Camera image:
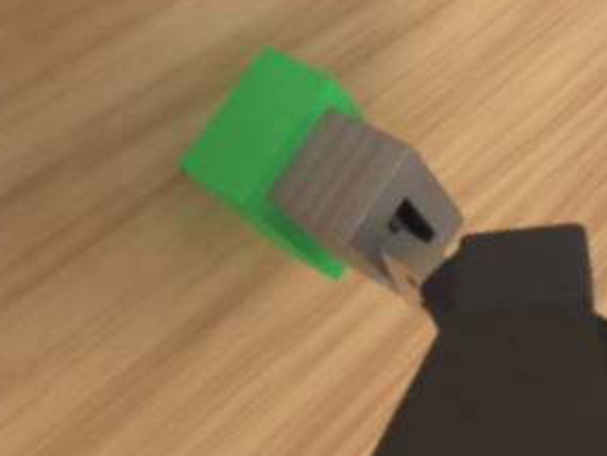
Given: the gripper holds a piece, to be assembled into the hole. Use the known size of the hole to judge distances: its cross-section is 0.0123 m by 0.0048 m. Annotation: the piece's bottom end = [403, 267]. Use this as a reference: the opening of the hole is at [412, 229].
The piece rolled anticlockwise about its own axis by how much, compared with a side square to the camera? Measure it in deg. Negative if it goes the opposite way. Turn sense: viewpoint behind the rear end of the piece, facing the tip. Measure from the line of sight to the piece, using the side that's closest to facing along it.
-22
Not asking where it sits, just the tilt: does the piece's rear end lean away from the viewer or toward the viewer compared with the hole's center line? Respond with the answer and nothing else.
toward
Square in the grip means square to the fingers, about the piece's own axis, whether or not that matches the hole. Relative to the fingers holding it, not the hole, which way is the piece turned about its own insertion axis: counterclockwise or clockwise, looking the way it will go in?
Counterclockwise
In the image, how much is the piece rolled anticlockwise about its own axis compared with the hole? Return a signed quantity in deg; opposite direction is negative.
-16
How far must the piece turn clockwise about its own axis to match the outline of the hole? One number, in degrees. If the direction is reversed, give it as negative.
-16
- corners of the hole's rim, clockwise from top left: [405, 195], [436, 233], [418, 260], [386, 225]
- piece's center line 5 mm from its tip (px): [426, 281]
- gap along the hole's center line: 2.1 mm
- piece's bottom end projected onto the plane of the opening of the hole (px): [392, 260]
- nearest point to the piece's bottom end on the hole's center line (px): [424, 235]
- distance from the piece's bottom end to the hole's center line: 5.3 mm
